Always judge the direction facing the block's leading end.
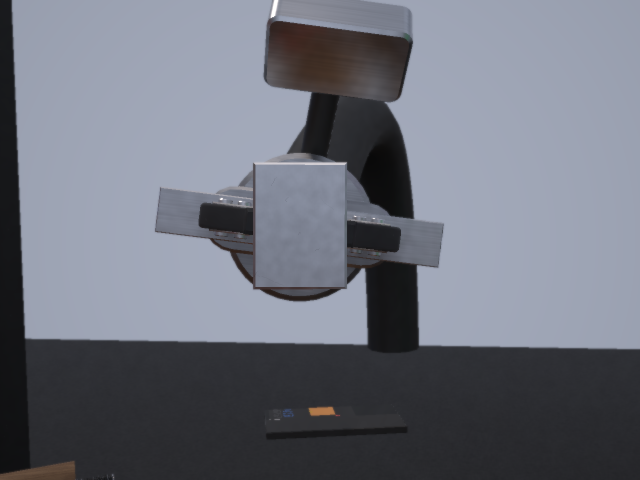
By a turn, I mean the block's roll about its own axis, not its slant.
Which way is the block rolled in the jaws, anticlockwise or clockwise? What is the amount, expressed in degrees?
Anticlockwise, 7°
